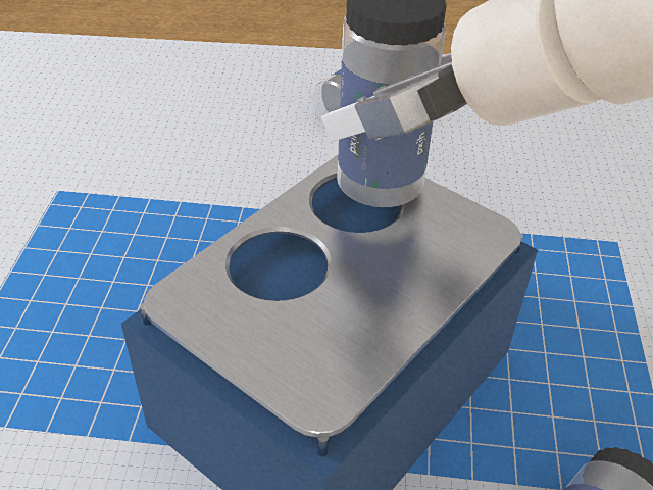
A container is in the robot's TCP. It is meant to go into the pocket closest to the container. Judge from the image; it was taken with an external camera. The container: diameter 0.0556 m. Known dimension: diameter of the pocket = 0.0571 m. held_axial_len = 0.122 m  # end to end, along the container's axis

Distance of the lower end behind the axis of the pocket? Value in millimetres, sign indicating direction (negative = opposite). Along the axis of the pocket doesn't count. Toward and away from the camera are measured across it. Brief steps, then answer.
Lower end at [380, 181], pocket at [357, 200]
Gap along the axis ≈ 5.0 mm
Pushed straight in, it lands at [380, 187]
Its miss has a component of 14.4 px away from the viewer
Scale that way ≈ 0.99 px/mm
Offset = 14.4 / 0.99 = 14.5 mm
Answer: +14.5
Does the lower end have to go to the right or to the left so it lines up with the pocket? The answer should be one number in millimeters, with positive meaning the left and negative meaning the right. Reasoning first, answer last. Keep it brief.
Lower end at [380, 181], pocket at [357, 200]
Gap along the axis ≈ 5.0 mm
Pushed straight in, it lands at [380, 187]
Its miss has a component of 21.8 px to the right
Scale that way ≈ 1.57 px/mm
Offset = 21.8 / 1.57 = 13.9 mm
Answer: +13.9
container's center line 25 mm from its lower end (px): [383, 149]
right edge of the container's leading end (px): [420, 184]
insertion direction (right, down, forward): [-0.03, 0.72, 0.69]
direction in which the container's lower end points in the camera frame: [-0.03, 0.72, 0.69]
